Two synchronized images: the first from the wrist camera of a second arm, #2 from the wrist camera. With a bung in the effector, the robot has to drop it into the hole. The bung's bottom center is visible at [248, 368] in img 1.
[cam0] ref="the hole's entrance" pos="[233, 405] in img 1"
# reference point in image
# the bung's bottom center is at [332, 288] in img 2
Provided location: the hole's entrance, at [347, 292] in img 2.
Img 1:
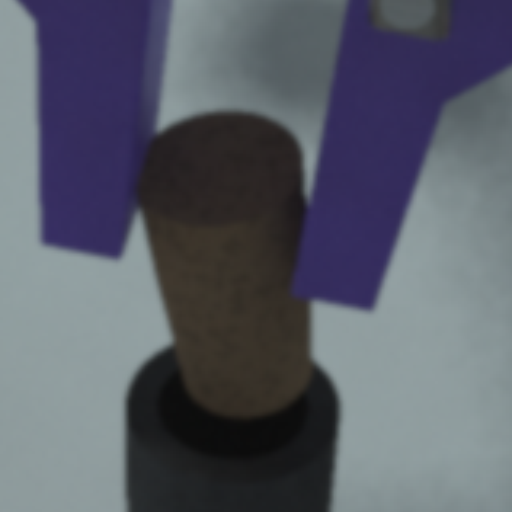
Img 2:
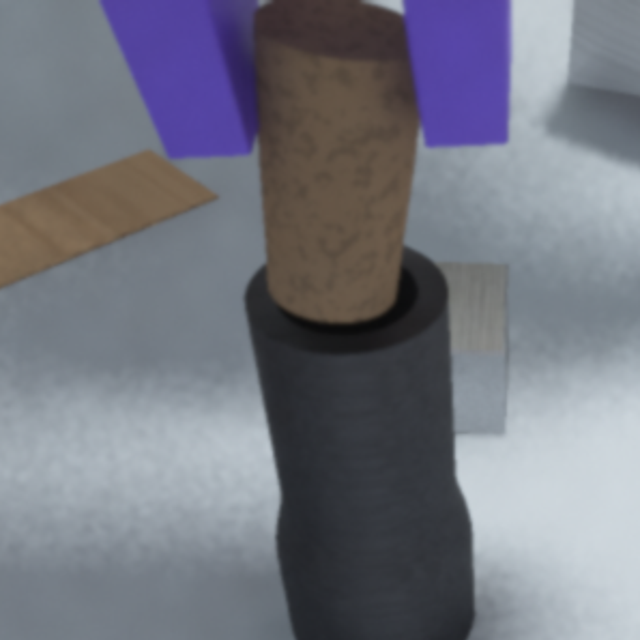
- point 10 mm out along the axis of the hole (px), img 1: [236, 335]
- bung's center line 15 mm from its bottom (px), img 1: [233, 267]
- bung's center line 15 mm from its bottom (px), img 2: [337, 160]
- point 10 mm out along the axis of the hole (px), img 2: [338, 215]
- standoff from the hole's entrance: 0.0027 m
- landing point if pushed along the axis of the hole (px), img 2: [335, 308]
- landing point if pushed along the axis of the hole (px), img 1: [247, 386]
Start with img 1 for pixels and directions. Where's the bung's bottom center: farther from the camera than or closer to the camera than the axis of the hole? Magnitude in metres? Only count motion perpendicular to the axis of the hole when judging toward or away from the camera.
0.0029 m farther
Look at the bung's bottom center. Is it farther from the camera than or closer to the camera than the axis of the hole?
farther
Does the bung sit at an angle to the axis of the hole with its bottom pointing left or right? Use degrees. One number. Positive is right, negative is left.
+8
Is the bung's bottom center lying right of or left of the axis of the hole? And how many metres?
0.0014 m right
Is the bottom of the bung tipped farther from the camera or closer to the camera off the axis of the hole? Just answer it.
farther
